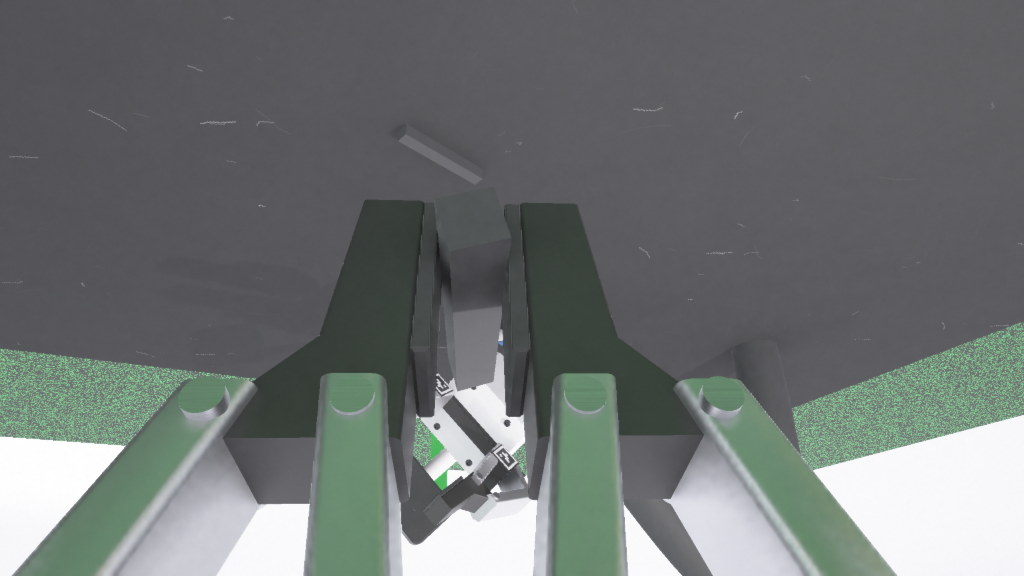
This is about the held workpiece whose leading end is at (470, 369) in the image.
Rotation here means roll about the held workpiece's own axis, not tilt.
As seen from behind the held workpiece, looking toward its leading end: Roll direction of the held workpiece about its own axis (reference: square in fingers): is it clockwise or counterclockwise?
counterclockwise
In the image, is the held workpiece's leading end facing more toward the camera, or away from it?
away
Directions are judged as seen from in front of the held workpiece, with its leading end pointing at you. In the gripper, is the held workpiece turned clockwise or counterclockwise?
clockwise
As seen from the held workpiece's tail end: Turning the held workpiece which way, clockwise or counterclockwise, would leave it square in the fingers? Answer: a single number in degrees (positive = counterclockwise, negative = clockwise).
-16
